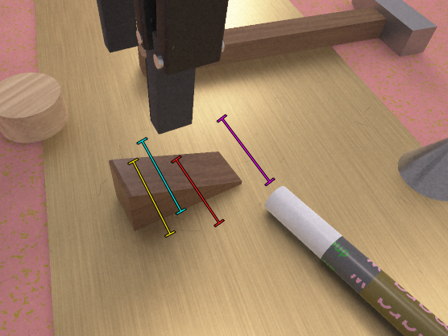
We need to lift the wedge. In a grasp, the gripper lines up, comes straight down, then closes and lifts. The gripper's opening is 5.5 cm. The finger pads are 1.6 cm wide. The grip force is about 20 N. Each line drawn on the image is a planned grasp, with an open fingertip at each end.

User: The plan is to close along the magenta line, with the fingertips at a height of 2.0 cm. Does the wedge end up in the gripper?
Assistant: No
